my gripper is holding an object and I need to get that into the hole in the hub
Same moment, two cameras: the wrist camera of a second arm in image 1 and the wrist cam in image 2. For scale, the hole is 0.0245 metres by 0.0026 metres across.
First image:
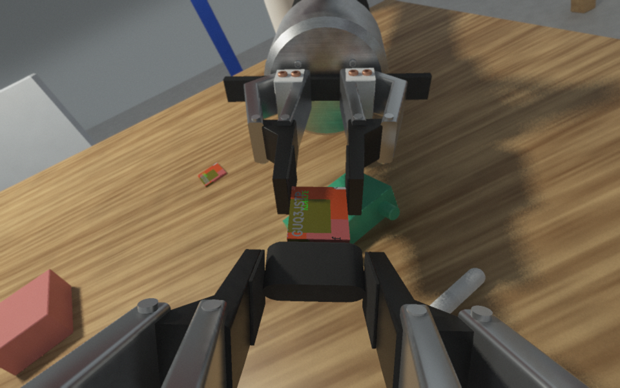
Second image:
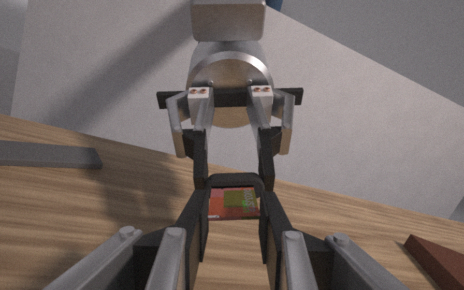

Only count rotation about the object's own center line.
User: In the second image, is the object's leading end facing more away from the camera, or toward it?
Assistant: away
